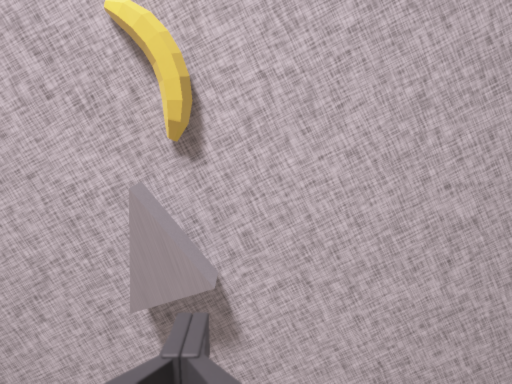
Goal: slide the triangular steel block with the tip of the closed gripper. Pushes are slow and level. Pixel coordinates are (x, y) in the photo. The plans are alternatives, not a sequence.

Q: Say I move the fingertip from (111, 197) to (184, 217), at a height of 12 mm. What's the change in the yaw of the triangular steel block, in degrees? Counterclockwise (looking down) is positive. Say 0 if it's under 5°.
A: -45

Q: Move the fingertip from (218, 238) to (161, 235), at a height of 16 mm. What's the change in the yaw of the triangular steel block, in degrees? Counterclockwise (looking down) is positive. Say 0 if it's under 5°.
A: 24

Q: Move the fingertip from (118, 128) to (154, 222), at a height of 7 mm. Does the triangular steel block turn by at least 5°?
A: No.
